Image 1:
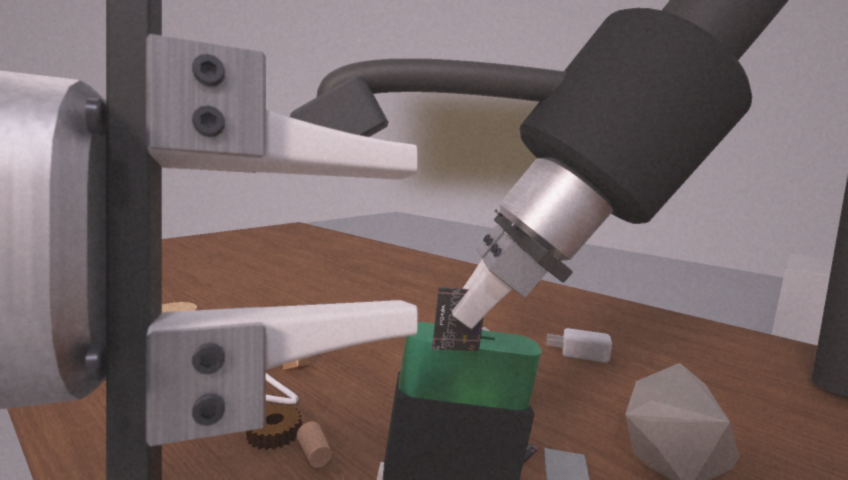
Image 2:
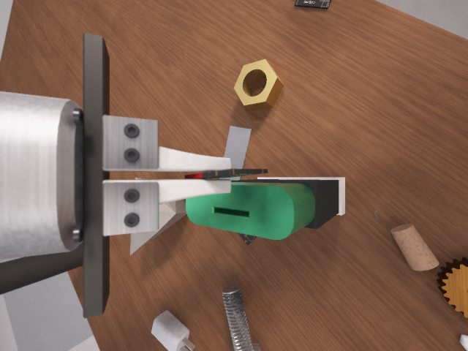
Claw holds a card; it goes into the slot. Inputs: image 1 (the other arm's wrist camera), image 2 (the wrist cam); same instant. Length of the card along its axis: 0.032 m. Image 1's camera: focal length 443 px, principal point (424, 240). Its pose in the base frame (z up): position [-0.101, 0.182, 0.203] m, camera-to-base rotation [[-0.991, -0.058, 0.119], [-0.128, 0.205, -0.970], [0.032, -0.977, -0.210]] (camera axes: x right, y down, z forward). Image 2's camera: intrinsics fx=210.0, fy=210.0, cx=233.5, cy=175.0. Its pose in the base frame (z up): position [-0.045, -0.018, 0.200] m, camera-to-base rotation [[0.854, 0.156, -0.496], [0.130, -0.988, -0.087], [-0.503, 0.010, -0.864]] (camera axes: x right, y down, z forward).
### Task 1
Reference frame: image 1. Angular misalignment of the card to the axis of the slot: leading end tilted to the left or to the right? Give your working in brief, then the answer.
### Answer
Leading end at (455, 349)
30 mm back along its center line: (462, 293)
If it were straight, that would be at (465, 293)
The difference has a component of 3.3 px to the left
At about 2.05 px/mm, that's 3.3 / 2.05 = 1.6 mm
Its back end leans asin(1.6 / 30) = 3° that way, so its leading end points to the right
So: right

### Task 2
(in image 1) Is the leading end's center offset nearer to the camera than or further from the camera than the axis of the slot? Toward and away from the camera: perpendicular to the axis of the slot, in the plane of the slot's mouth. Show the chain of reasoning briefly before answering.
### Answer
Image 1: leading end at (455, 349), slot at (473, 336)
Image 2: leading end at (246, 173), slot at (229, 212)
Let g be the gap along the axis, d the offset away from image 1's camera, and s the offset to the right in image 1
s ≈ -7.8 mm
In image 1 it looks -8.4 mm out along the axis: 0.92 g + 0.39 d + 0.01 s = -8.4
In image 2 it looks -17.1 mm across the axis (down is positive): 0.89 d - 0.46 s = -17.1
Solving: g = 0.8 mm, d = -23.2 mm
So: nearer

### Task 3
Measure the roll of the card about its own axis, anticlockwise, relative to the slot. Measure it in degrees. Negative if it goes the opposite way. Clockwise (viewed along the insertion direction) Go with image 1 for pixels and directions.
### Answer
5

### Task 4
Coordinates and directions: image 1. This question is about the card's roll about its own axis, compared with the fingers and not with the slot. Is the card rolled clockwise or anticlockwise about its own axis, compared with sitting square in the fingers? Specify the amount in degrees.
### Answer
anticlockwise, 6°
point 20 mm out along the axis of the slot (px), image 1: (479, 302)
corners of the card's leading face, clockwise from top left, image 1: (431, 347), (478, 349), (479, 351), (432, 349)
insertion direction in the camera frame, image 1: [-0.15, 0.97, 0.20]
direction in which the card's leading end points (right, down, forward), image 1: [-0.10, 0.98, 0.19]
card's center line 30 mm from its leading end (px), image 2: (208, 174)
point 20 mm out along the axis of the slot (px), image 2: (203, 218)
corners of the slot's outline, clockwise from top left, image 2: (213, 207), (248, 211), (248, 217), (213, 212)
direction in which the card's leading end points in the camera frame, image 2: [0.56, -0.02, 0.83]
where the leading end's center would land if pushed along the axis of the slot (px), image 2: (247, 173)
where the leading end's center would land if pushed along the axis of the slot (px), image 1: (455, 350)
